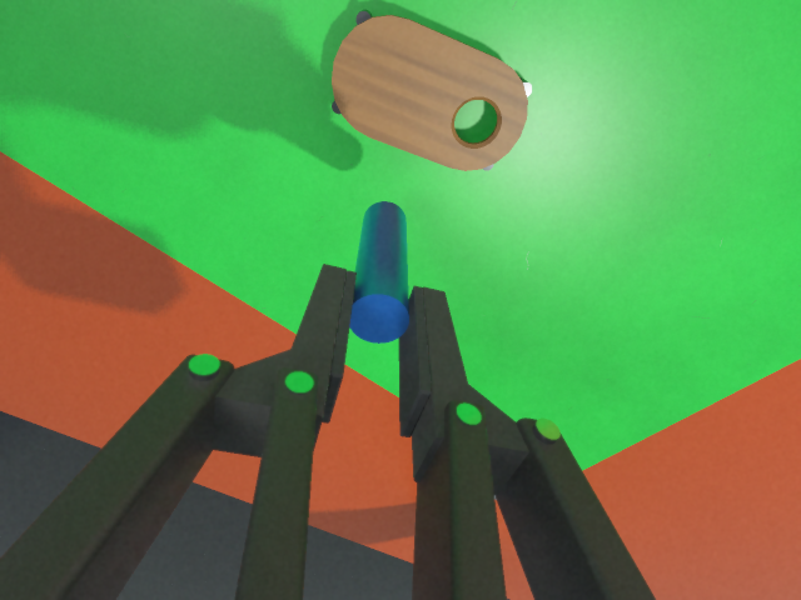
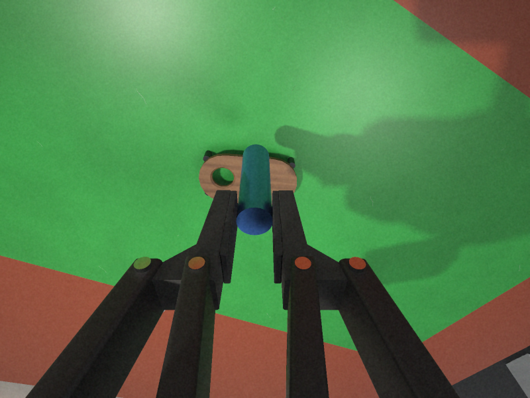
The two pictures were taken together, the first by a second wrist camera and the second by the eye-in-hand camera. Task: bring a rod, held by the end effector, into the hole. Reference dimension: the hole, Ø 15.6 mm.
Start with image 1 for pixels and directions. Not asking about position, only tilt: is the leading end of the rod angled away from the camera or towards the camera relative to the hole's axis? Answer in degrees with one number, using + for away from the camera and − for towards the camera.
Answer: 1.5
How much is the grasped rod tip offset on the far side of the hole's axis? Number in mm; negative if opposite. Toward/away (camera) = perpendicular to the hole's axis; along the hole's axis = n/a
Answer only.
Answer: 16.4
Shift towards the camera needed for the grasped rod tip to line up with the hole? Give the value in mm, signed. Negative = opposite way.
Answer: 16.4
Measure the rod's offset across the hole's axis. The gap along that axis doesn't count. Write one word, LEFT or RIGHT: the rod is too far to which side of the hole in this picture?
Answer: LEFT
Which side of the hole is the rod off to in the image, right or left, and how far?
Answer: Left, 37.3 mm
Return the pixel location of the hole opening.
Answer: (476, 123)
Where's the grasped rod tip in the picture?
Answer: (384, 221)
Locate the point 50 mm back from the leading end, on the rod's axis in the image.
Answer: (379, 308)
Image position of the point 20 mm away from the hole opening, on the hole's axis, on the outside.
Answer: (485, 140)
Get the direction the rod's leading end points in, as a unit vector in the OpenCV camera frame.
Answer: [0.01, -0.56, 0.83]
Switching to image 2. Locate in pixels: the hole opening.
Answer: (222, 178)
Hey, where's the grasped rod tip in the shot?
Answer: (256, 156)
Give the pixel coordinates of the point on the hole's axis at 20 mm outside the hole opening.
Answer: (219, 194)
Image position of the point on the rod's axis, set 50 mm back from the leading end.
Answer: (254, 214)
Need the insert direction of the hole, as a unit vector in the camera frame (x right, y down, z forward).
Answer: [0.00, -0.59, 0.81]
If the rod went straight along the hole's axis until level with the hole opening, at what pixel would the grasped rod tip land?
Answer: (257, 135)
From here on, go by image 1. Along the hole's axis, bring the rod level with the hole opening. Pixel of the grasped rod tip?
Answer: (386, 187)
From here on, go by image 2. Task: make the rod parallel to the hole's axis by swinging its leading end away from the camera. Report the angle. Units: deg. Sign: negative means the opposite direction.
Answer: 1.1
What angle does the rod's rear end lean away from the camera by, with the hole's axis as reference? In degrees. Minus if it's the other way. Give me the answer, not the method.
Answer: 1.1
